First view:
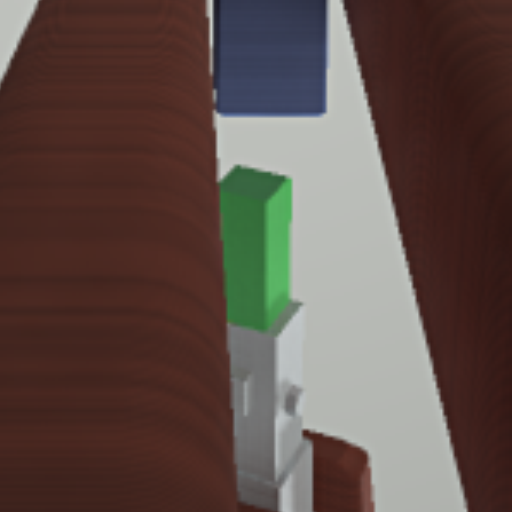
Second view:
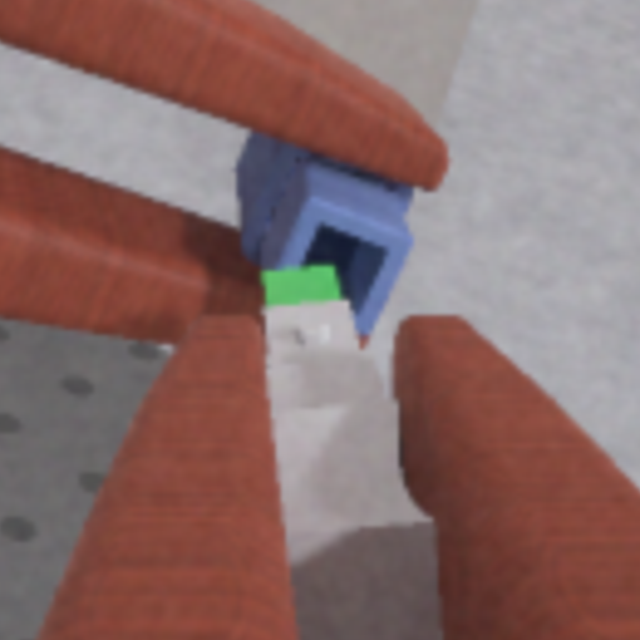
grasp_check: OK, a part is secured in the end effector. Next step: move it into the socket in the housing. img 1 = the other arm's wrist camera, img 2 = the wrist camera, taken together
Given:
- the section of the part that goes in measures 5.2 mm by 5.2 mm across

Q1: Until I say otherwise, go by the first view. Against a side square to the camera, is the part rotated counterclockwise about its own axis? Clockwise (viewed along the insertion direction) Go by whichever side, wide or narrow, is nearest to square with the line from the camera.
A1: Yes

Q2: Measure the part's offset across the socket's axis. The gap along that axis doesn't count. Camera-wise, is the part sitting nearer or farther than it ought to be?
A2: nearer

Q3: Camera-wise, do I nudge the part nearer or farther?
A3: farther

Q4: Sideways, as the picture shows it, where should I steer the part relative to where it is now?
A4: Further right

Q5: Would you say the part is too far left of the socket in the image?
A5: Yes

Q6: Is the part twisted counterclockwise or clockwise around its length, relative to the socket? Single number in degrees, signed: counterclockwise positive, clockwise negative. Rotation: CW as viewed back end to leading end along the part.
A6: 28
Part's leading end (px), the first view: (250, 182)
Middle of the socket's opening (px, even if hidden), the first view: (267, 96)
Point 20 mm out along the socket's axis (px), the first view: (265, 314)
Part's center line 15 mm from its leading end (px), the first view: (249, 348)
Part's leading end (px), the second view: (300, 299)
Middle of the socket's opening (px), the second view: (339, 269)
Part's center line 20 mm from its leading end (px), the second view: (318, 401)
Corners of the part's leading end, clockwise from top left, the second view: (263, 270), (332, 263), (338, 329), (269, 335)
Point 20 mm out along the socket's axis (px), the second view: (362, 362)
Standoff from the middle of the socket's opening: 6.3 mm
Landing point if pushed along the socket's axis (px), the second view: (296, 273)
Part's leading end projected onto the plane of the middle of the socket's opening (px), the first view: (251, 110)
